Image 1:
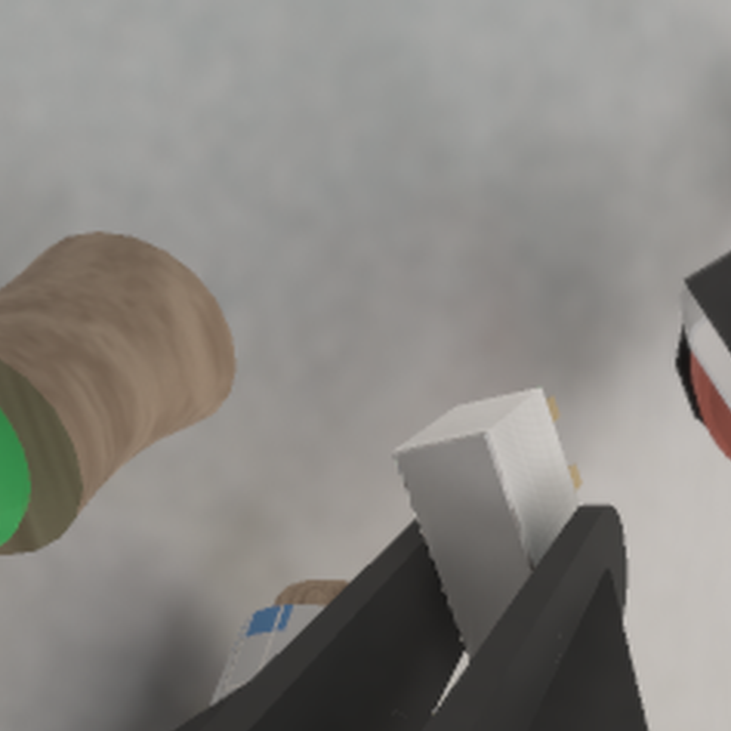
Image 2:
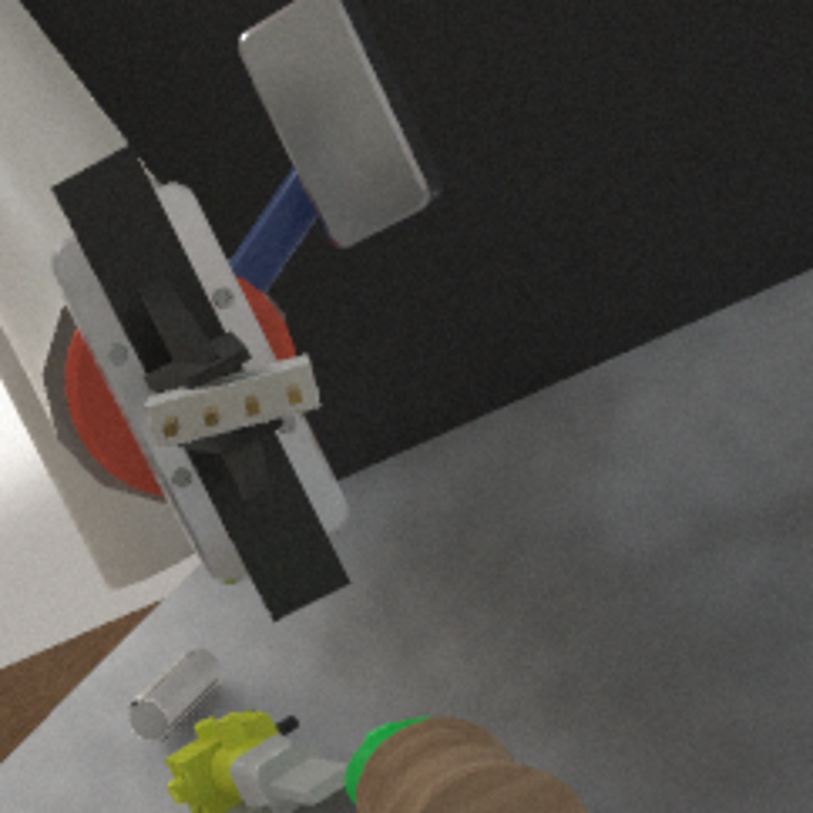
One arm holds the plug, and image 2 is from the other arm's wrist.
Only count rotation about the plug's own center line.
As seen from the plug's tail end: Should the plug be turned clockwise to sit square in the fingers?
yes
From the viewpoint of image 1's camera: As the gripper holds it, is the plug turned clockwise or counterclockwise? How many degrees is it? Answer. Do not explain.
counterclockwise, 12.5°
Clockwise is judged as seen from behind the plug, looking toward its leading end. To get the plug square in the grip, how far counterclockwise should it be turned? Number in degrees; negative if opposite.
-12.5
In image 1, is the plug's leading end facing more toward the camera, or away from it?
away
